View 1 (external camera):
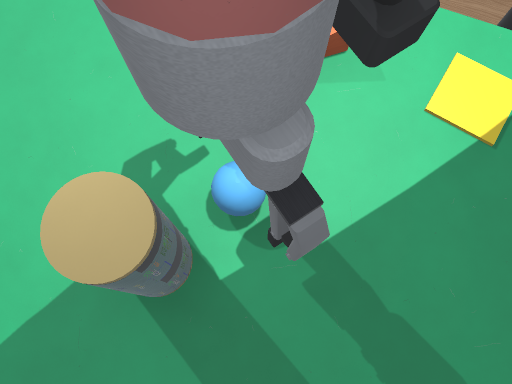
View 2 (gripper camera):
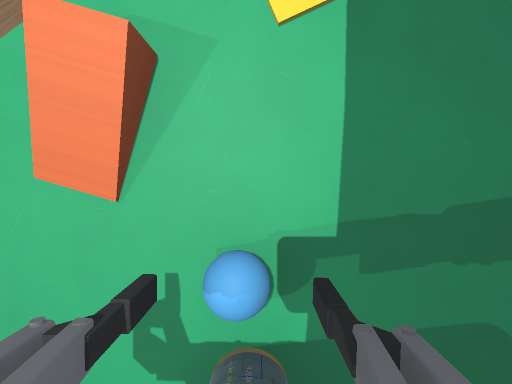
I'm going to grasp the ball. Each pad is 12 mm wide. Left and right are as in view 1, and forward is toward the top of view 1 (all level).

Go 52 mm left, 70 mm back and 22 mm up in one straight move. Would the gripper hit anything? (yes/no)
yes
